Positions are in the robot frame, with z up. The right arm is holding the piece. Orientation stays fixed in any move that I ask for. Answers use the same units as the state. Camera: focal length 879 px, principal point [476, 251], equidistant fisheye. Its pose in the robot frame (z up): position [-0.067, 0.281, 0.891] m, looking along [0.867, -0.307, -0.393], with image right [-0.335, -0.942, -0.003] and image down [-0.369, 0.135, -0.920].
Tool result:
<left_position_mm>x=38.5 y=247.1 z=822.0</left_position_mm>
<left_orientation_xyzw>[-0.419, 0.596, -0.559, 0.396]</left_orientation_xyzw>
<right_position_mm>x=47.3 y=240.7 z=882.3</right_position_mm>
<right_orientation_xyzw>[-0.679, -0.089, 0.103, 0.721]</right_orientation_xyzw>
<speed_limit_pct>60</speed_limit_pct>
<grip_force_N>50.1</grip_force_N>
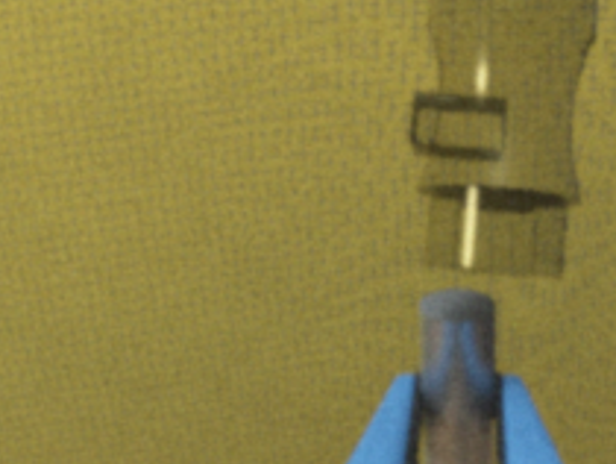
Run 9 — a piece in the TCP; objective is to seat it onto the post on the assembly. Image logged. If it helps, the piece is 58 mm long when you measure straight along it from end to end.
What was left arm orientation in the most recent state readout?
[-0.419, 0.596, -0.559, 0.396]
